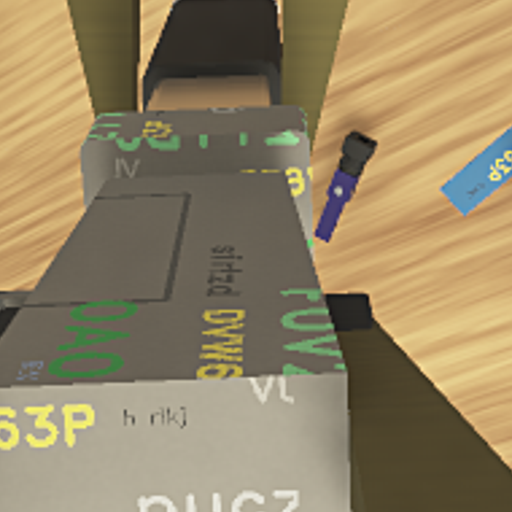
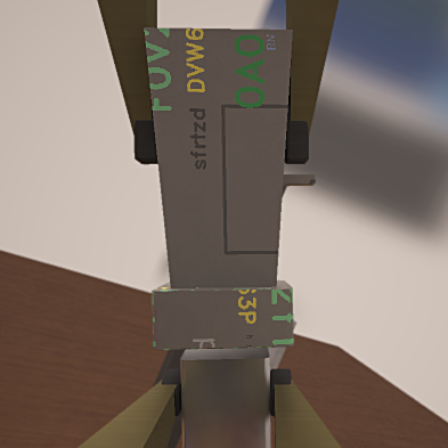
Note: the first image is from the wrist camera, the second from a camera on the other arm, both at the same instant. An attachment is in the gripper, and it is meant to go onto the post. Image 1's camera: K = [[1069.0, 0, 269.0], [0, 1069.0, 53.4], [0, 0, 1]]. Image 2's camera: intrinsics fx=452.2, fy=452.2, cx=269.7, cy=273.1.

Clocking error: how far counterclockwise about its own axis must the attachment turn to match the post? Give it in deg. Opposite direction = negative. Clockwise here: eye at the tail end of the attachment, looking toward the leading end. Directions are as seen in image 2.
0
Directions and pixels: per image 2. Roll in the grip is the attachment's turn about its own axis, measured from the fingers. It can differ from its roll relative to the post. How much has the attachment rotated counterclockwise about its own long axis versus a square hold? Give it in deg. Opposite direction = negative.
0
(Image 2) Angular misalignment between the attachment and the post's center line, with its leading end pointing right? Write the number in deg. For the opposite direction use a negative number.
0
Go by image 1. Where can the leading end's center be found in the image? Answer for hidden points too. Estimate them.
(203, 188)
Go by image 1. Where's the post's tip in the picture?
(205, 180)
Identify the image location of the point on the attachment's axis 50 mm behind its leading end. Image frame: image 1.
(182, 338)
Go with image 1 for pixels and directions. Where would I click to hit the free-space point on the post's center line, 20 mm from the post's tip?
(198, 226)
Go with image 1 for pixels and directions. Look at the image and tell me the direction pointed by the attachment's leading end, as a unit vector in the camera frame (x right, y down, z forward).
[-0.01, -0.23, 0.97]
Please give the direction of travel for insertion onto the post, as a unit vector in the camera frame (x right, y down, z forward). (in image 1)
[-0.01, -0.23, 0.97]
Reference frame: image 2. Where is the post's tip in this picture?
(226, 351)
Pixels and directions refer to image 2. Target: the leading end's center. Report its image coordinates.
(226, 337)
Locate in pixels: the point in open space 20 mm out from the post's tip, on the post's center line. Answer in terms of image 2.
(225, 278)
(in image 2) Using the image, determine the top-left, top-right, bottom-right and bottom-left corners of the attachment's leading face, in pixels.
(170, 328), (284, 326), (294, 347), (151, 350)
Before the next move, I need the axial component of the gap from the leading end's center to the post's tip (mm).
4.0 mm
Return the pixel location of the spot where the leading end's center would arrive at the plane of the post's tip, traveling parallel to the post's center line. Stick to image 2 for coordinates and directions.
(226, 351)
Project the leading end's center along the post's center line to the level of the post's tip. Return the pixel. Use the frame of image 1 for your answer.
(205, 180)
